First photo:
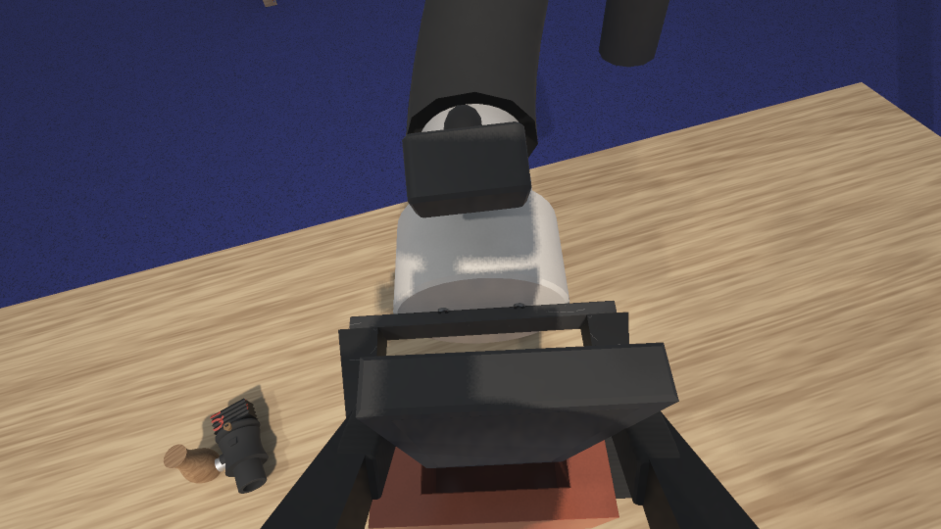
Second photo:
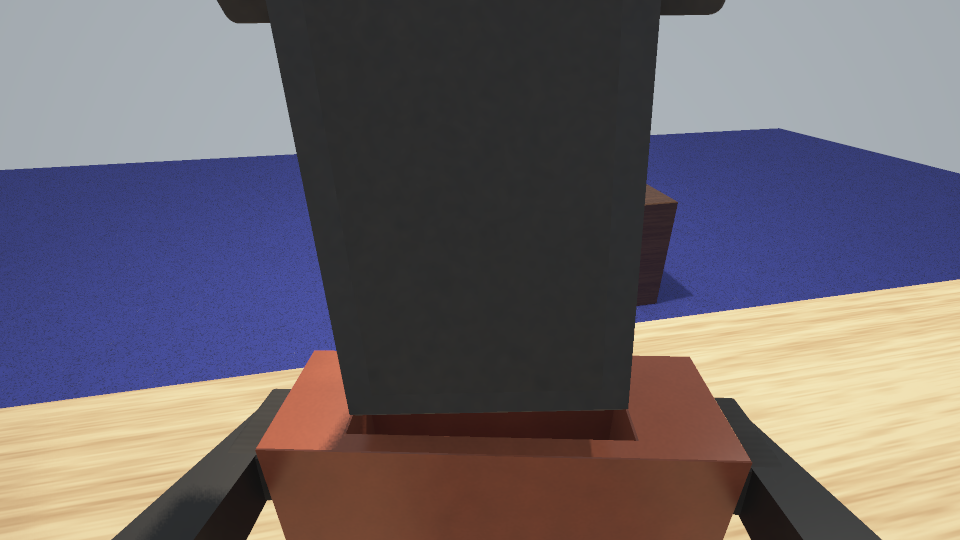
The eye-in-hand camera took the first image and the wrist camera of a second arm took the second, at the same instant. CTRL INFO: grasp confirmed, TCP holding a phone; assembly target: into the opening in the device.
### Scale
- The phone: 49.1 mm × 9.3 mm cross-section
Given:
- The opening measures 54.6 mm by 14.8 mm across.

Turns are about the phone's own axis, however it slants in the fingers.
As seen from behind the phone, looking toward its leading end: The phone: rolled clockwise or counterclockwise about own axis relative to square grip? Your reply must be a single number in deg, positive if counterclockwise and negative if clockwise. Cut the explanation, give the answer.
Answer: 4
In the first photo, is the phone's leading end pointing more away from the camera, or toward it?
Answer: Away
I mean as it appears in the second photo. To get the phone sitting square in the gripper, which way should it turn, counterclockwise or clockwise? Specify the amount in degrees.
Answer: Clockwise, 4°
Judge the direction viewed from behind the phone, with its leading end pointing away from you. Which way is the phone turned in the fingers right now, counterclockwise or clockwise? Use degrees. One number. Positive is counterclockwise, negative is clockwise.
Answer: 4
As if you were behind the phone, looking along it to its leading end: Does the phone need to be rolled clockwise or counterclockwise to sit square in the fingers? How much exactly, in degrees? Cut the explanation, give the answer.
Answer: Clockwise, 4°
